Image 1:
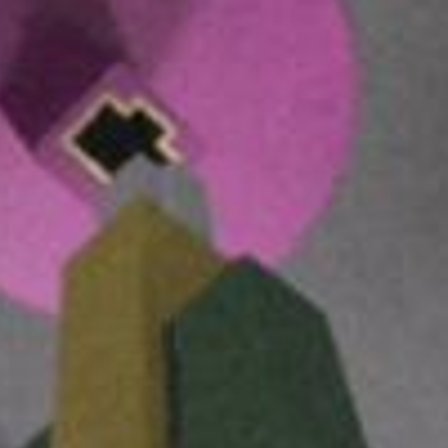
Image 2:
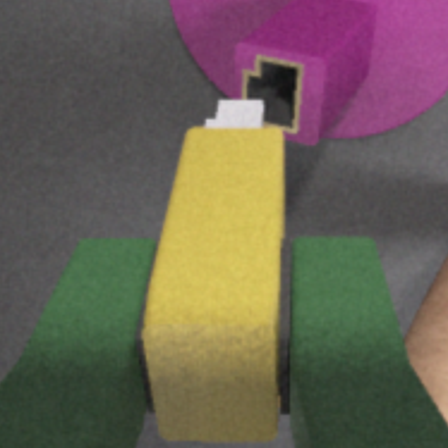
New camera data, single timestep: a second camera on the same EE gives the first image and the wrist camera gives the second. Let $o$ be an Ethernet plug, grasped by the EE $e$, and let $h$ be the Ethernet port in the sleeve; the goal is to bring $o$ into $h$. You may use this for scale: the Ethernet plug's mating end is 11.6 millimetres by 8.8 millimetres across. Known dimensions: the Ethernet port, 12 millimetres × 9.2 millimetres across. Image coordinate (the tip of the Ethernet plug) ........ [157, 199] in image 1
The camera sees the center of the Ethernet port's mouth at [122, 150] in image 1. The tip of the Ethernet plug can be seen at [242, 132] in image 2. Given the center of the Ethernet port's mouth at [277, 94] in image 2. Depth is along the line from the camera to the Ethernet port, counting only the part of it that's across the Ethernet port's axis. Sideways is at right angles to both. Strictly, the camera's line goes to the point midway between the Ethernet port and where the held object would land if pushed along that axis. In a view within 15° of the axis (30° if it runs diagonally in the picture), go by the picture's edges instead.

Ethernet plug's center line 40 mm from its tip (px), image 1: [163, 424]
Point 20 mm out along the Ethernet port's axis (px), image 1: [162, 195]
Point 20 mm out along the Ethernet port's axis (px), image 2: [230, 144]
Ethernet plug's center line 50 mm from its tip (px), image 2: [217, 346]
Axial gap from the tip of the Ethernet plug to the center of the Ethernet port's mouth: 17 mm
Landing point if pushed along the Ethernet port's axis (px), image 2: [282, 90]
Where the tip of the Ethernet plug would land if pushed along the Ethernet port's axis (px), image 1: [122, 160]
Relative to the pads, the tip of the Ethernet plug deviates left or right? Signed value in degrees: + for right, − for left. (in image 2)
0
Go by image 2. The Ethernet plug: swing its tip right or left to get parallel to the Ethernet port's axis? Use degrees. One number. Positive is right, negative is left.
16
